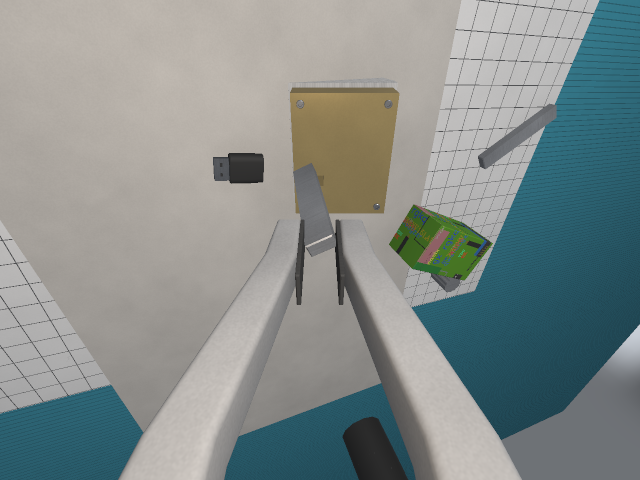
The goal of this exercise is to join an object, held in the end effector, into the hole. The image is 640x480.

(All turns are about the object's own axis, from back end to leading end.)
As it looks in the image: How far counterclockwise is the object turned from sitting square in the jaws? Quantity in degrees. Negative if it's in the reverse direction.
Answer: 24

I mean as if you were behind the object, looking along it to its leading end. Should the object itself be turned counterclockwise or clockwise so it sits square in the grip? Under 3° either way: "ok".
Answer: clockwise
